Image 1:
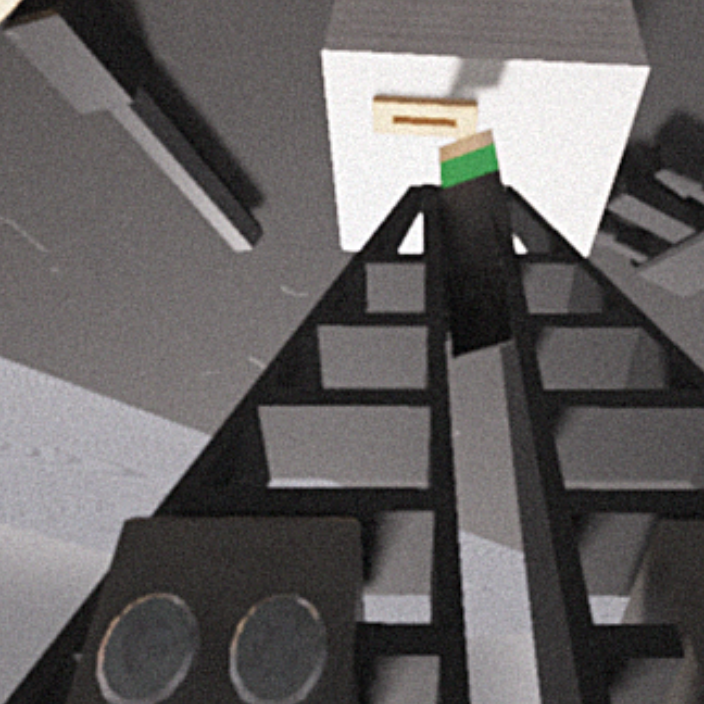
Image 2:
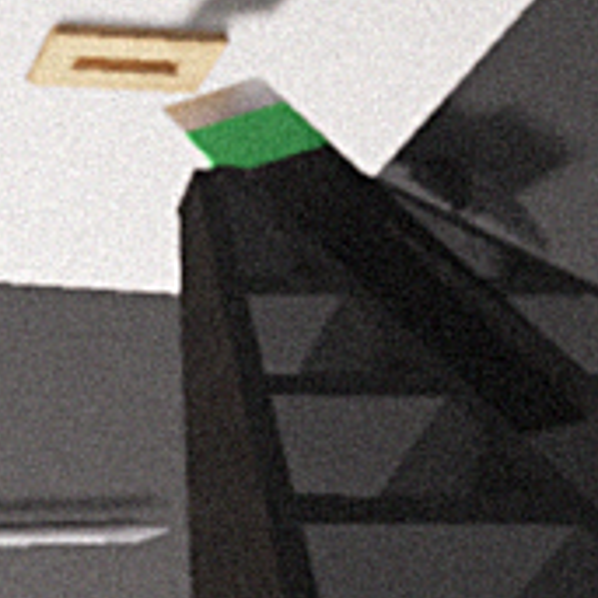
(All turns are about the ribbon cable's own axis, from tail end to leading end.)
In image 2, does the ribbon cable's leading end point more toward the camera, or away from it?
Away
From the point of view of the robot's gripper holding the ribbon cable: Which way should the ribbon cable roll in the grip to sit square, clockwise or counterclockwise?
Clockwise
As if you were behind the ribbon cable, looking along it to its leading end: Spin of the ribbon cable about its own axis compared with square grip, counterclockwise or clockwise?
Counterclockwise
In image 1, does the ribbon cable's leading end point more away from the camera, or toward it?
Away
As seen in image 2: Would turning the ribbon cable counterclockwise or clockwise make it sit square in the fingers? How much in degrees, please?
Clockwise, 24.3°
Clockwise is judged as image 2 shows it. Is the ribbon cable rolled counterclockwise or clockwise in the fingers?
Counterclockwise
